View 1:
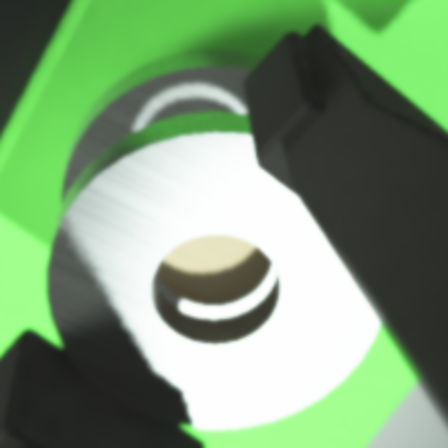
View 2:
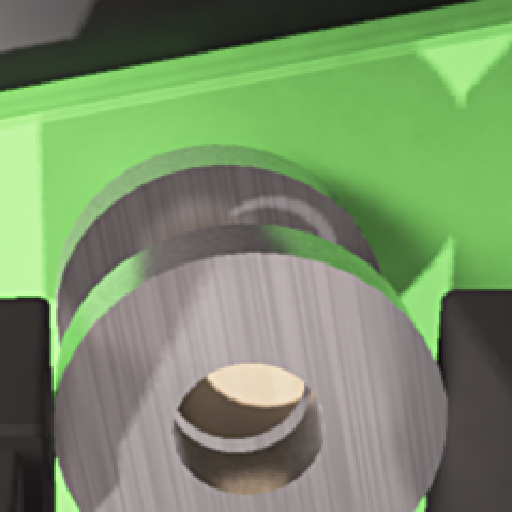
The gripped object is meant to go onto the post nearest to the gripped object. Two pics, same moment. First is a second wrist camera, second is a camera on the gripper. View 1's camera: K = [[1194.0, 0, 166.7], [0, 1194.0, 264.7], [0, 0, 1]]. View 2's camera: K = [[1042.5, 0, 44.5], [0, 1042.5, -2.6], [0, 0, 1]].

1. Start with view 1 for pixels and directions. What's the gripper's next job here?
It's lined up and straight, so push it straight on.
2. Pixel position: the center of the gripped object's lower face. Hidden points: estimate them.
(214, 263)
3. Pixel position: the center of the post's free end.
(214, 256)
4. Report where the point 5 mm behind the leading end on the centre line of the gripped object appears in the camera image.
(215, 289)
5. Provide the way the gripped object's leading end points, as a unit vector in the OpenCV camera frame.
[0.00, -0.49, 0.87]
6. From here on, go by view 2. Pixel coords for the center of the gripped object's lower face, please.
(238, 390)
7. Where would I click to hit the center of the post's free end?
(236, 380)
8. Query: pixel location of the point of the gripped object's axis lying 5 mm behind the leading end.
(248, 428)
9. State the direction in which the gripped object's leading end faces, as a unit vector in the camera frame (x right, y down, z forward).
[0.02, -0.25, 0.97]
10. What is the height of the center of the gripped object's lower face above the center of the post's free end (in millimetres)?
1.4 mm
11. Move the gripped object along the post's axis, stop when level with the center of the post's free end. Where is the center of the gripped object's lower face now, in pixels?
(236, 380)
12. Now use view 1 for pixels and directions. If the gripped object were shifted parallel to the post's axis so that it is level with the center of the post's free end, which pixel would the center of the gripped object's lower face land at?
(213, 256)
